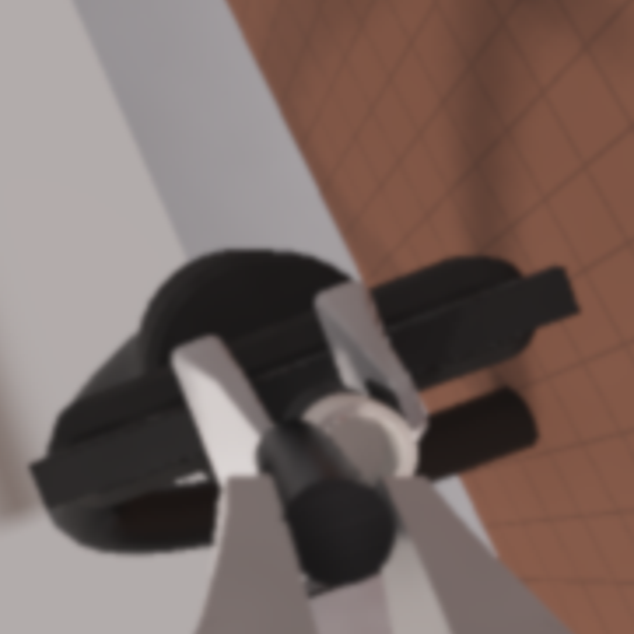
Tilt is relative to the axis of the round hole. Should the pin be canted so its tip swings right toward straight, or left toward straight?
Left

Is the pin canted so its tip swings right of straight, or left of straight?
Right

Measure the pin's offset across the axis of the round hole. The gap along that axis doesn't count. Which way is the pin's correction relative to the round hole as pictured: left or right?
Right

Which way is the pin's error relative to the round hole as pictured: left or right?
Left
